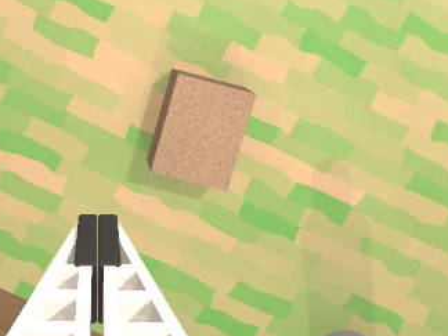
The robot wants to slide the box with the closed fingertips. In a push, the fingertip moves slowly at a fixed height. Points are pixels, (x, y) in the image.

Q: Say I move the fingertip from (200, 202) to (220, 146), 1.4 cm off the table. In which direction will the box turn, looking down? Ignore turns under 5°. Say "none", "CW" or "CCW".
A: CCW
